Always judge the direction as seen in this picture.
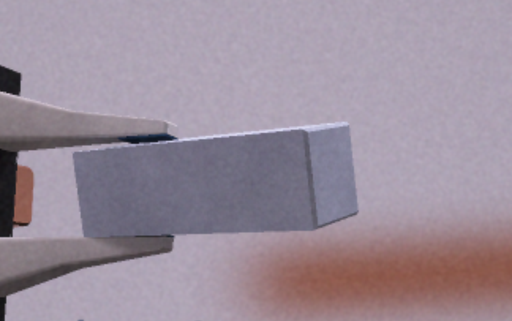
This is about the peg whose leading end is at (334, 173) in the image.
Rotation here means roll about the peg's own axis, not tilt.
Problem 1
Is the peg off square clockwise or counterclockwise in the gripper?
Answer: Counterclockwise
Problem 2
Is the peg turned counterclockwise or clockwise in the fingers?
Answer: Counterclockwise
